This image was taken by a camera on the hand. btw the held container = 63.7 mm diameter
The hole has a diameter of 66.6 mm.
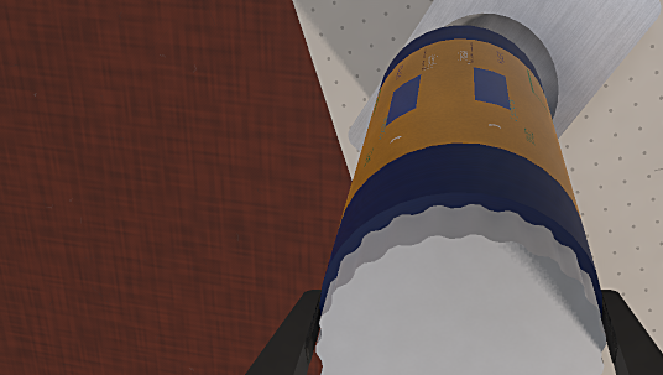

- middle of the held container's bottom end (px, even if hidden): [461, 110]
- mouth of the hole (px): [484, 92]
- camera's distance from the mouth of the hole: 32.7 cm
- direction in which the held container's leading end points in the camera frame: [0.00, -0.57, 0.82]
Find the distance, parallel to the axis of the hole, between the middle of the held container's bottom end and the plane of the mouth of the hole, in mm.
Hard to tell when looking along the axis: about 44 to 78 mm. A look from the side would help.
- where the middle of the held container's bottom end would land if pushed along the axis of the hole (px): [484, 93]
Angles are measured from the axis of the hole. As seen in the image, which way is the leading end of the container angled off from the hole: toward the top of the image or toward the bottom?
top
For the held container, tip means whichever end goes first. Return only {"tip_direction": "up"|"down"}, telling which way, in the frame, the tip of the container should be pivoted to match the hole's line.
{"tip_direction": "down"}
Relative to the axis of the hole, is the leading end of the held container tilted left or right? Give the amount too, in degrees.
left, 11.1°
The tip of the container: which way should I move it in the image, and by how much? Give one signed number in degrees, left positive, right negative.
-11.1°
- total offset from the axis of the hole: 0.5 mm
